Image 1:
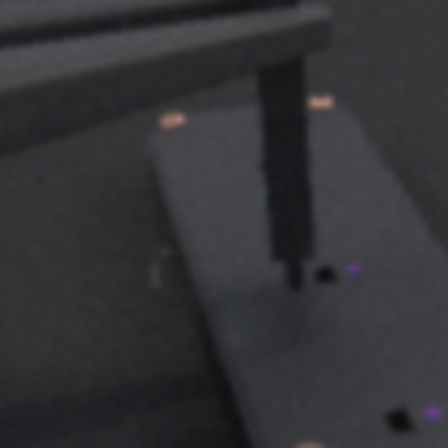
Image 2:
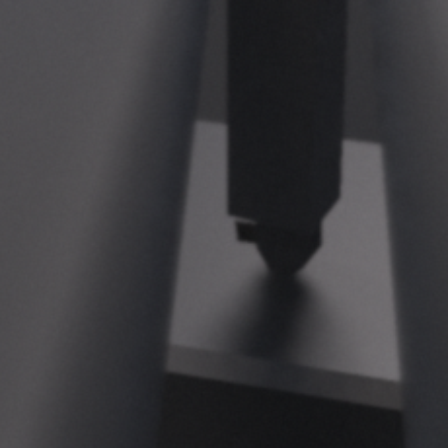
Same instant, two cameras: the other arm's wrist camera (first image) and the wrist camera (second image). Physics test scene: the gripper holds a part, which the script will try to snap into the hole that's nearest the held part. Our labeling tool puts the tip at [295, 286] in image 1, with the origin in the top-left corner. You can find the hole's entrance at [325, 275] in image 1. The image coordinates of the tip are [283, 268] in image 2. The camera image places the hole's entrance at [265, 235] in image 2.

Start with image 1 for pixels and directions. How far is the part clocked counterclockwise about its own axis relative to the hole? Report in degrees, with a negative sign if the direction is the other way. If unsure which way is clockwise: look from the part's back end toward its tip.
-10

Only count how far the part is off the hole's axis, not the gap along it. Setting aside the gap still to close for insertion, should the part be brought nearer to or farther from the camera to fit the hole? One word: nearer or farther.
farther

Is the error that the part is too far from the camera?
No
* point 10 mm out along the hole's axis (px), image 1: [321, 214]
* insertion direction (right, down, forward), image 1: [0.02, 0.89, 0.45]
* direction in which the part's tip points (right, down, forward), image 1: [0.02, 0.89, 0.45]
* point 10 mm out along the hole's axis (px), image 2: [266, 133]
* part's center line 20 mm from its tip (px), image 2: [287, 50]
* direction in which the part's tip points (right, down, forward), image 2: [-0.01, 0.90, 0.43]
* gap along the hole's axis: 0.4 mm
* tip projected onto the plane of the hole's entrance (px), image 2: [283, 271]
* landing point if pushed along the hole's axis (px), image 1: [295, 288]
